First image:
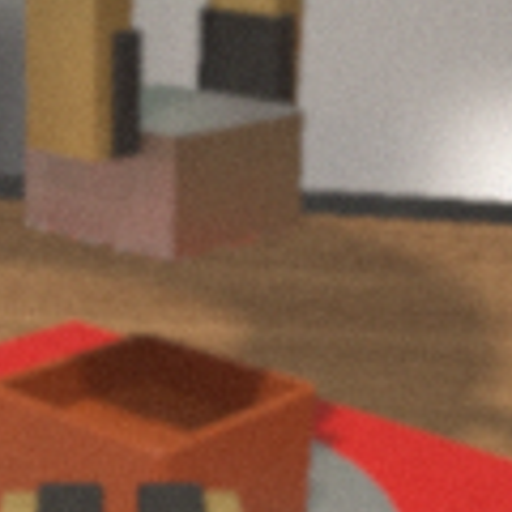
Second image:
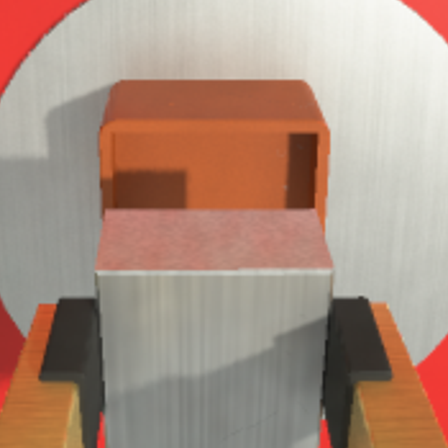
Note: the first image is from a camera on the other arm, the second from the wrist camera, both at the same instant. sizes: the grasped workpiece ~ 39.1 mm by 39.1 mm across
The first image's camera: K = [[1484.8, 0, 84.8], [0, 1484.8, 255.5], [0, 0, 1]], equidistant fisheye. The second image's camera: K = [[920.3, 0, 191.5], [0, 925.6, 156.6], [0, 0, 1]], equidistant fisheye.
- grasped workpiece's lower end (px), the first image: (163, 225)
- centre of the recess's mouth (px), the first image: (150, 385)
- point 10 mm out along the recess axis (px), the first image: (152, 340)
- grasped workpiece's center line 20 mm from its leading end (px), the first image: (165, 128)
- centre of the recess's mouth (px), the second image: (214, 227)
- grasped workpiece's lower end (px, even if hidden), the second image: (209, 300)
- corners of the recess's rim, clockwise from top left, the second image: (110, 132), (318, 132), (308, 312), (117, 313)
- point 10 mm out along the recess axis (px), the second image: (215, 247)
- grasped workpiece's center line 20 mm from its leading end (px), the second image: (213, 357)
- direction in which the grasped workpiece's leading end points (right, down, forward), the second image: [-0.01, -0.36, 0.93]
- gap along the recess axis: 34.1 mm
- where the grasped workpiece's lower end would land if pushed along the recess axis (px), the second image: (206, 224)
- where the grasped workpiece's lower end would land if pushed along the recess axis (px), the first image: (159, 384)
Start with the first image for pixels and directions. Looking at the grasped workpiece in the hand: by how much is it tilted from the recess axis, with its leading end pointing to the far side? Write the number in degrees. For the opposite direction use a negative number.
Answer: 0.3
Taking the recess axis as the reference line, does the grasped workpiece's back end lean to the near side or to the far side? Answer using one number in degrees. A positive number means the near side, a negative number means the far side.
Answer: 0.3
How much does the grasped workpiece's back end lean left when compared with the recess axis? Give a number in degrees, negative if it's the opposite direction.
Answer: 0.2
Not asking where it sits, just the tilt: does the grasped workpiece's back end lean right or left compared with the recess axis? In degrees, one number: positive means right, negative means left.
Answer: -0.2
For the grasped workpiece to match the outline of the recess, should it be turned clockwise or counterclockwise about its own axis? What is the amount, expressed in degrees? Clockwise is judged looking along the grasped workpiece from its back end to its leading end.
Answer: 0.0°
